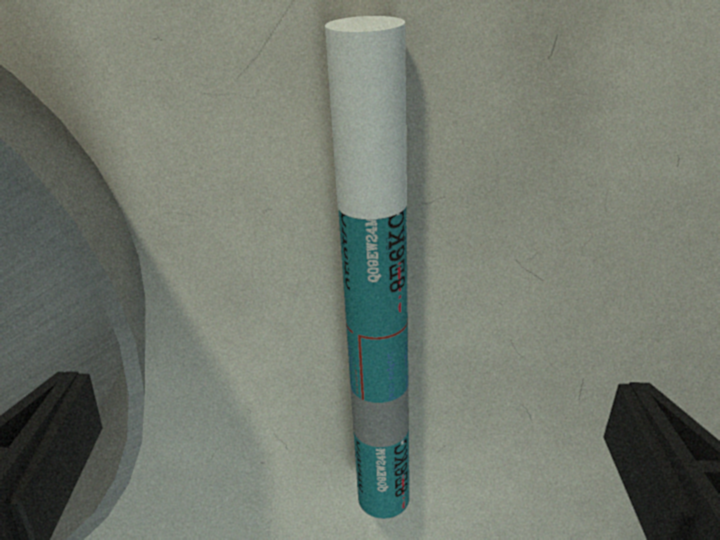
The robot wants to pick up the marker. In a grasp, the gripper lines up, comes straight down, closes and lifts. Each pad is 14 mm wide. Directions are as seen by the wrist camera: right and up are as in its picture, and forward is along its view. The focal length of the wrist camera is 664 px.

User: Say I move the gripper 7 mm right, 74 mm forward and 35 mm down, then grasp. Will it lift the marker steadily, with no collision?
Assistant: Yes.

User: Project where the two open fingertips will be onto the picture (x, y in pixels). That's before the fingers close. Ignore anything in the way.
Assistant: [215, 468] and [540, 474]
